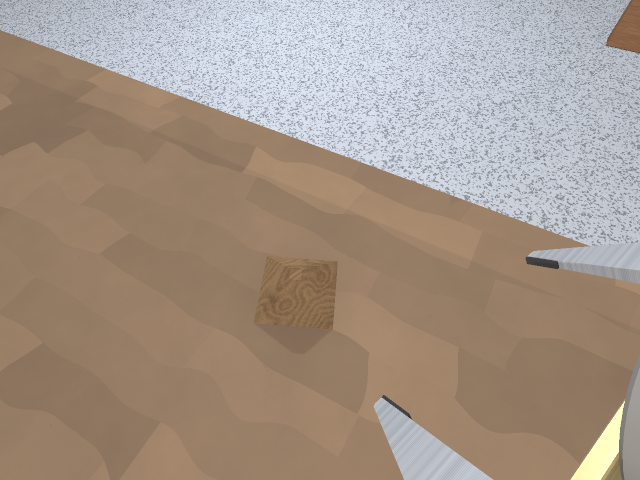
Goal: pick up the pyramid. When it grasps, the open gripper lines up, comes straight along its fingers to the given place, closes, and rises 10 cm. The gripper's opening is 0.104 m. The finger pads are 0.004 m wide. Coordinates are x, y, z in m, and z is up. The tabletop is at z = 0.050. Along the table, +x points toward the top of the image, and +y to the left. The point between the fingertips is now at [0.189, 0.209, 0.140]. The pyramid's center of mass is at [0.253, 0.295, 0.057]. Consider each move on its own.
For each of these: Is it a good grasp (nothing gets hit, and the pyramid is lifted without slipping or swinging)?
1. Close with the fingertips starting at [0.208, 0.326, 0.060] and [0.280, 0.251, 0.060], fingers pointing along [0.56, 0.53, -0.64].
No
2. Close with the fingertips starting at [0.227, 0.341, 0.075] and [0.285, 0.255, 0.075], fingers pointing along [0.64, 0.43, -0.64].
No
